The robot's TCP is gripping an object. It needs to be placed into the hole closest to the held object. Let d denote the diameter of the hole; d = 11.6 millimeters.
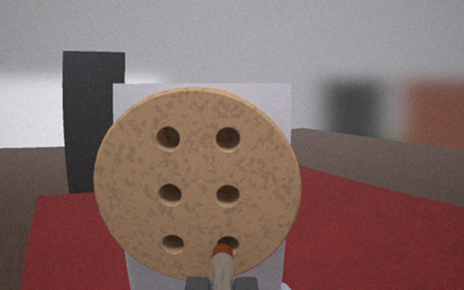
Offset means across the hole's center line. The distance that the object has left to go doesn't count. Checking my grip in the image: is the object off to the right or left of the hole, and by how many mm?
Left, 2.7 mm
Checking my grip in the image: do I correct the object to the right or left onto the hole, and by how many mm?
Right, 2.7 mm
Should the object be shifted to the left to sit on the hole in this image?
No
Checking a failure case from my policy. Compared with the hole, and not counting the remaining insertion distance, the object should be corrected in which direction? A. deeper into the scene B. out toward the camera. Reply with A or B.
B
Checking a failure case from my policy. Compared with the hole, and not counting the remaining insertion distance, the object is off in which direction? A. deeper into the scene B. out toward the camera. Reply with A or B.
A
